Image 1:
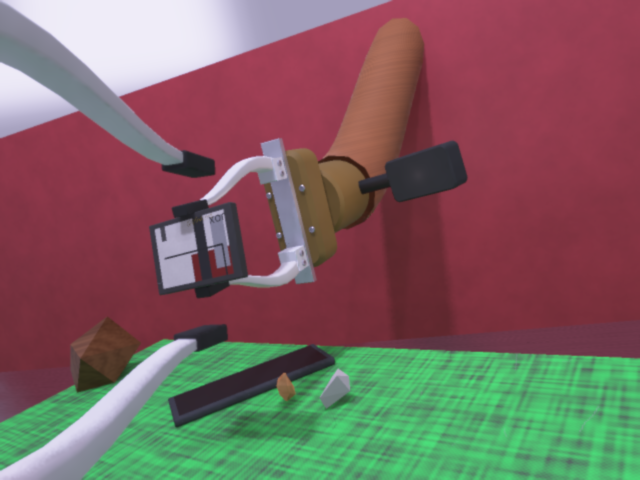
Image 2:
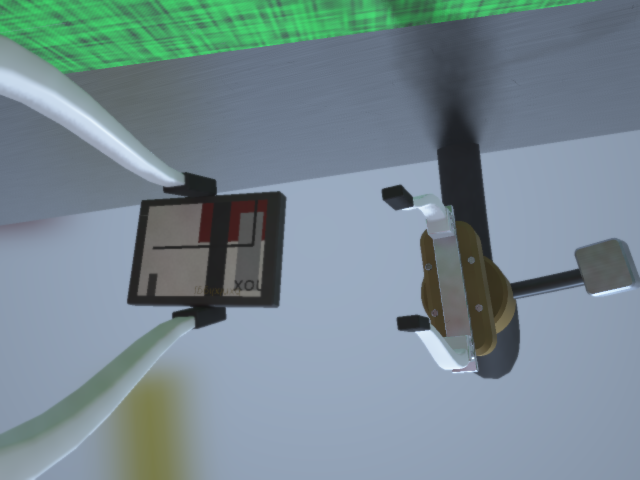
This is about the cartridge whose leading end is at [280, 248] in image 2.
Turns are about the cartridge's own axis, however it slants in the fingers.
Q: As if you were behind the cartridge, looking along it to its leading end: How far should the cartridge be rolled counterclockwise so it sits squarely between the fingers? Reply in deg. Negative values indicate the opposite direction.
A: -14
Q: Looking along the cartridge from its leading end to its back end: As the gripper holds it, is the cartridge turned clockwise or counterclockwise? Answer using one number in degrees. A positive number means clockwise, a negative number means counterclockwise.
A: 14
